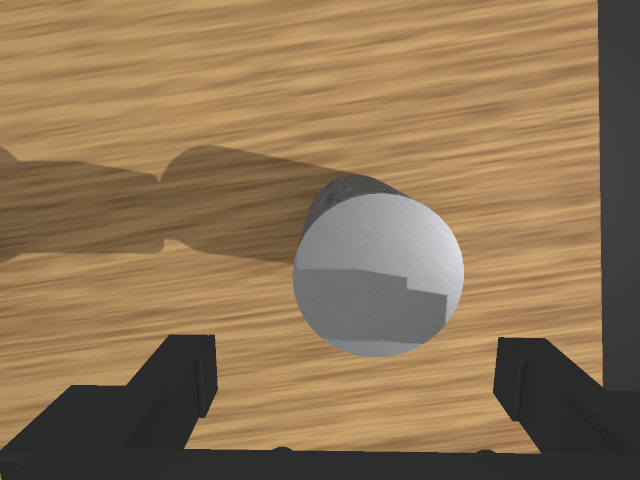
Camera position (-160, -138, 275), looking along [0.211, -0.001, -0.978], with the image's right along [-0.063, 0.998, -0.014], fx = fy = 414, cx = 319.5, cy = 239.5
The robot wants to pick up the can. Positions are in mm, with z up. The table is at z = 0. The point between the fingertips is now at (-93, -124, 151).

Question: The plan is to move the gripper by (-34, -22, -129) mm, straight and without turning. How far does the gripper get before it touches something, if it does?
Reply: About 31 mm

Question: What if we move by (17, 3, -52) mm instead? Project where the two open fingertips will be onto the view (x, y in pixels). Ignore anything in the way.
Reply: (252, 339) and (451, 341)

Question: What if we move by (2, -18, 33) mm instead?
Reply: (112, 427) and (473, 432)

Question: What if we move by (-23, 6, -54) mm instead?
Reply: (261, 254) and (467, 255)

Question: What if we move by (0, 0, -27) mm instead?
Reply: (234, 328) and (467, 330)
